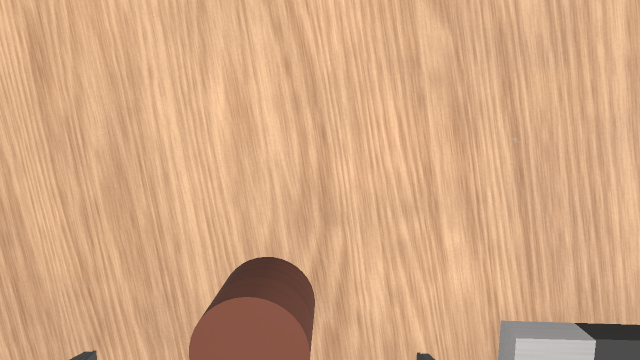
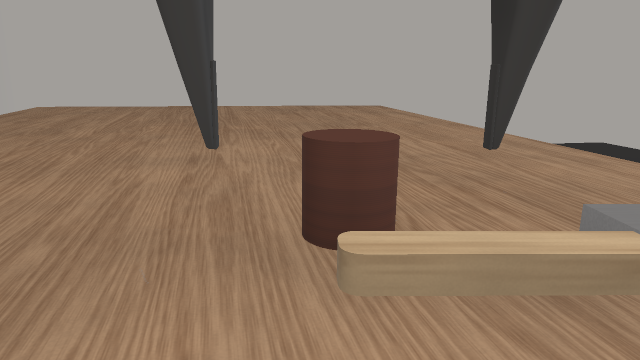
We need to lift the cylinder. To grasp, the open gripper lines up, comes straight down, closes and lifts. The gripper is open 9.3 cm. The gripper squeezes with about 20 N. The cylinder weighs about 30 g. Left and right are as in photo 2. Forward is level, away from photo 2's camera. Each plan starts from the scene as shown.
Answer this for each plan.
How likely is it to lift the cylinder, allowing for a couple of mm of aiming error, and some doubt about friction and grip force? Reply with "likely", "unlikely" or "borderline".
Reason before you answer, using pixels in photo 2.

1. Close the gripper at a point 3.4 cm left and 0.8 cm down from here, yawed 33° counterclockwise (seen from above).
Open fingertips: (112, 188) and (356, 157)
Their height above the table: 2.4 cm
Way in: clear.
The fingers overlap it by 1.2 cm from their tips.
They only catch its edge, so the first finger pushes it aside.
Answer: unlikely

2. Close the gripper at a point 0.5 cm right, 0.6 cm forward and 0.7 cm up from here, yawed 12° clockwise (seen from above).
Open fingertips: (239, 123) and (504, 130)
Their height above the table: 3.9 cm
Way in: clear.
Between the pads: nothing. They close 0.3 cm short of it.
Answer: unlikely

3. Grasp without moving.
Open fingertips: (217, 148) and (485, 148)
Their height above the table: 3.3 cm
Way in: clear.
The fingers overlap it by 0.4 cm from their tips.
Width at the pads: 3.3 cm
Once gripped, the pads press on it about 5° from head-on.
Weight: about 30 g
Center of mass: (349, 185), 0.4 cm horizontally from the middle of where it's gripped
The pads can hold that.
Answer: likely
